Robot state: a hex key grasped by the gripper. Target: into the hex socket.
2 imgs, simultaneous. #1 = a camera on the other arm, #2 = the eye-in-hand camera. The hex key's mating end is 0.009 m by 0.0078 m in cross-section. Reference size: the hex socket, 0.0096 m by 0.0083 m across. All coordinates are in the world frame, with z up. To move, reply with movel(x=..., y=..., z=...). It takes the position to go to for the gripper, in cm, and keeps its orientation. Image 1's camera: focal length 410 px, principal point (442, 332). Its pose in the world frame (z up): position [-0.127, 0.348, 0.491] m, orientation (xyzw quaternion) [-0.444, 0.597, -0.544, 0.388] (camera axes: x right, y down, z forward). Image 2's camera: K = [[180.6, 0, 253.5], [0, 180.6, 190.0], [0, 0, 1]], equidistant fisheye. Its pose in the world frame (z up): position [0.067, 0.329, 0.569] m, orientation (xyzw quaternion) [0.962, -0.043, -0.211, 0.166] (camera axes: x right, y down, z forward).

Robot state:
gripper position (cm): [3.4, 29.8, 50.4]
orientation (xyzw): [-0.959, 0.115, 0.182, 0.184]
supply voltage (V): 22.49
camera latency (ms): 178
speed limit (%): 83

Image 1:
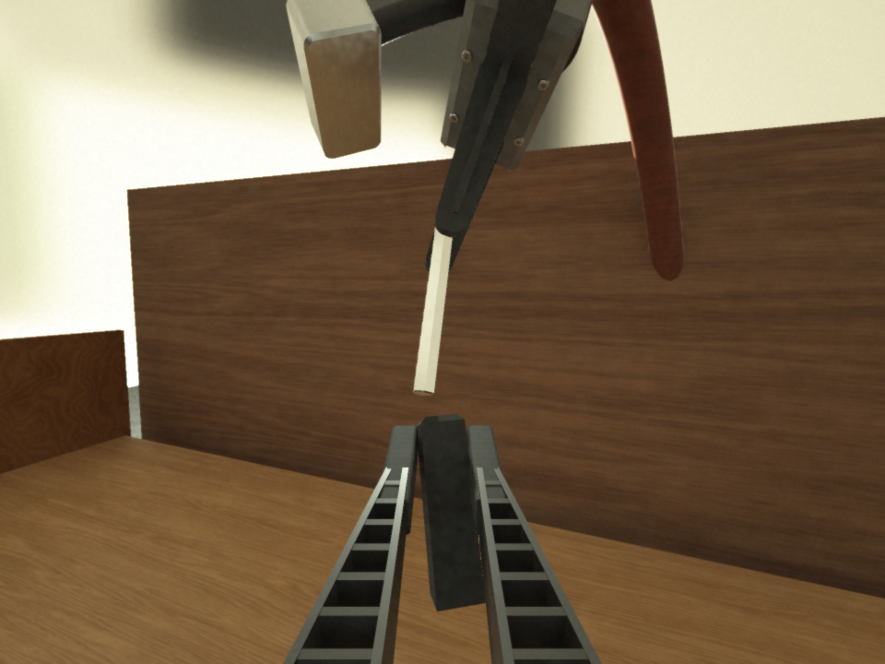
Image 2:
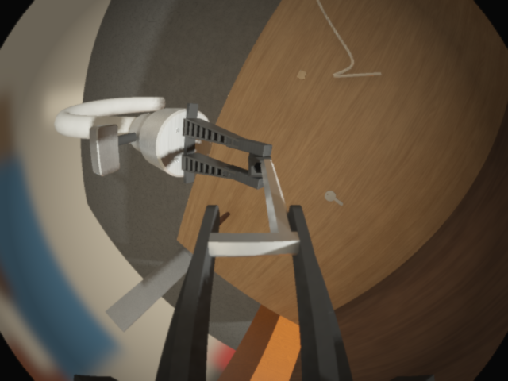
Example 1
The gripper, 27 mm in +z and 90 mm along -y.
movel(x=3.4, y=20.8, z=53.1)
